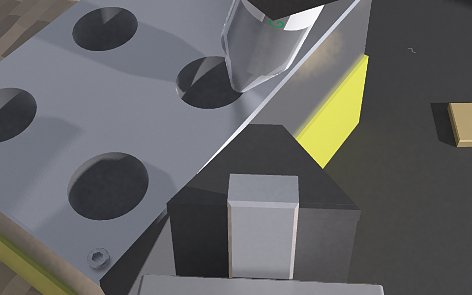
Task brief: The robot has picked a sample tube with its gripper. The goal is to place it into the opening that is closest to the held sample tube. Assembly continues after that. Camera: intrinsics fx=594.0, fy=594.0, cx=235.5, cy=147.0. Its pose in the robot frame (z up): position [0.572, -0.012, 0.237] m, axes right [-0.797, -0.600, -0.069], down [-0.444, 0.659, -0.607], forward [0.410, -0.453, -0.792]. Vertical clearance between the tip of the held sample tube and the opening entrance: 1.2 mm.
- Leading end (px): (239, 85)
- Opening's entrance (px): (211, 81)
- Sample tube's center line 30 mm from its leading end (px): (266, 27)
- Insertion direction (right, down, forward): [0.07, 0.61, 0.79]
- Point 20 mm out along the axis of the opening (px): (205, 38)
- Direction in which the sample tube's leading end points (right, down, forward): [-0.27, 0.50, 0.82]
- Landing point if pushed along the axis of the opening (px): (239, 87)
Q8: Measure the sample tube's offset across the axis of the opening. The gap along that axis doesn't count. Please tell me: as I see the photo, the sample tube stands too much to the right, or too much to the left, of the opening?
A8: Too much to the right
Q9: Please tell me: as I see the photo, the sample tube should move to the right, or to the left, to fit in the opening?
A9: To the left
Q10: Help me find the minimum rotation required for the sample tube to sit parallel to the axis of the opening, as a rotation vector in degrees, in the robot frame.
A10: [-7, 19, 0]
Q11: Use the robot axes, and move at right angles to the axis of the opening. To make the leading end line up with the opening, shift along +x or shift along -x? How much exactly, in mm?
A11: +x, 10.0 mm
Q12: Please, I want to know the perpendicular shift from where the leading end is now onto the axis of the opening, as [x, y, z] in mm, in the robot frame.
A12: [10.0, 3.1, 0.0]
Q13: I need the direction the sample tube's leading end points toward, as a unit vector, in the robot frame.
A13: [0.33, 0.12, -0.94]
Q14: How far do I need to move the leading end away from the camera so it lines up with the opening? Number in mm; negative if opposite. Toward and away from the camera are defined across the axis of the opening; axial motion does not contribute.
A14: 4.5
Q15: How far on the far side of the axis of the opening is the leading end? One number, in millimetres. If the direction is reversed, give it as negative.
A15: -4.5
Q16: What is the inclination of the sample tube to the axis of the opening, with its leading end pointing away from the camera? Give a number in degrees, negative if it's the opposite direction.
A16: 8
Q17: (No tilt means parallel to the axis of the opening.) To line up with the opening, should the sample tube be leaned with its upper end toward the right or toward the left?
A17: Its upper end should be leaned toward the left.
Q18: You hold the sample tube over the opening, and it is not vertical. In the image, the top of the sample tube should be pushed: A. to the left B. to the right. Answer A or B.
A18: A
